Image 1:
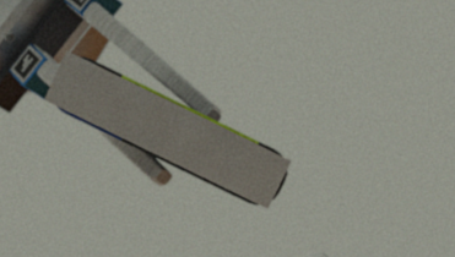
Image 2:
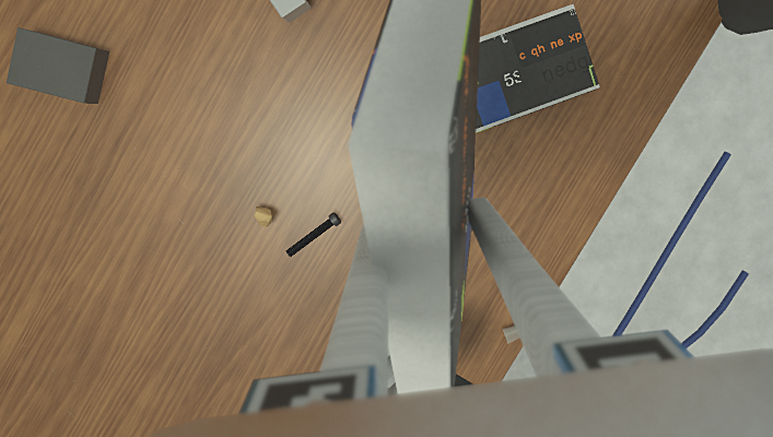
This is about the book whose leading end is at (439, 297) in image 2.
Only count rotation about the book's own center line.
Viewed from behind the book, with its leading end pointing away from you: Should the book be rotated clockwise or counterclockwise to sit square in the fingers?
counterclockwise
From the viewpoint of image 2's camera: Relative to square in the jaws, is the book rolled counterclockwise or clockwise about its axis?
clockwise
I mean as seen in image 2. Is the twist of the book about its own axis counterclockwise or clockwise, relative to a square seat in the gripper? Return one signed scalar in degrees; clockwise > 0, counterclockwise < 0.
13.8
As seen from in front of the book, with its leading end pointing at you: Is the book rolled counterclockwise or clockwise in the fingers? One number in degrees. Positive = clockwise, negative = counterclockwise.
-13.8
